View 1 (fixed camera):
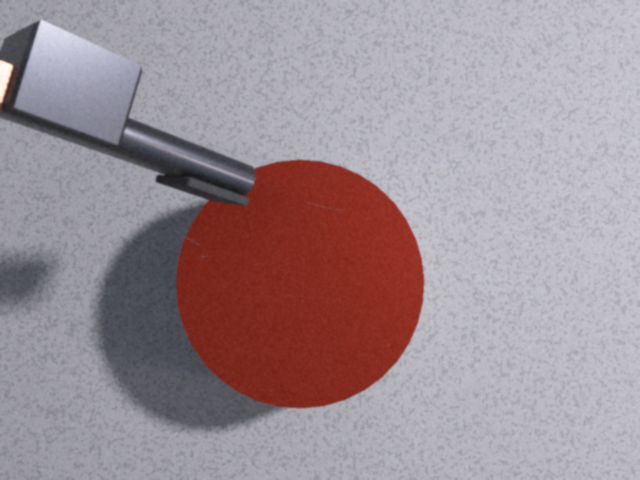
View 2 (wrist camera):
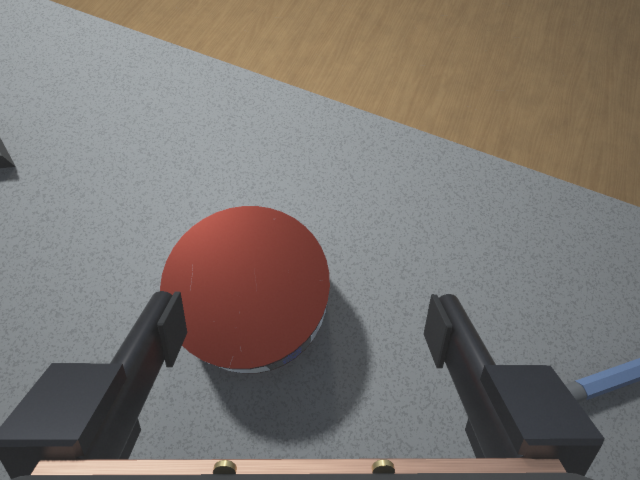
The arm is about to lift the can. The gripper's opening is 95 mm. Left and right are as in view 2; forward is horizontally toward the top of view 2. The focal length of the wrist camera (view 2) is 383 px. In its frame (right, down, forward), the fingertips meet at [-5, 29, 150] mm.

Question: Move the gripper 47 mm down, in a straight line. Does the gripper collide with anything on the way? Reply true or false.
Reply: true
